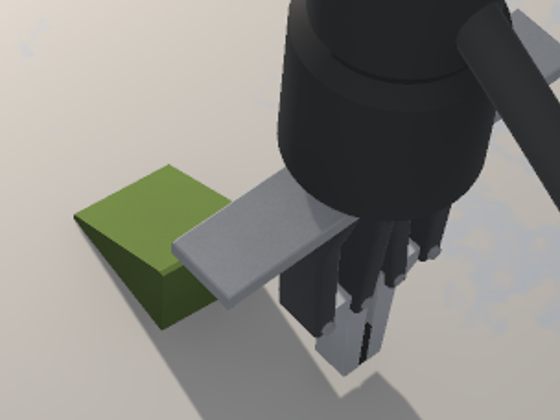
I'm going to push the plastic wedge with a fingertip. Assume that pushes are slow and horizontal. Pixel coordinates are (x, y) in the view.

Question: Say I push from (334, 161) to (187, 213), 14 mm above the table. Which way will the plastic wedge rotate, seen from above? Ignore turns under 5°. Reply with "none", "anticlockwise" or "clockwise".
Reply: anticlockwise
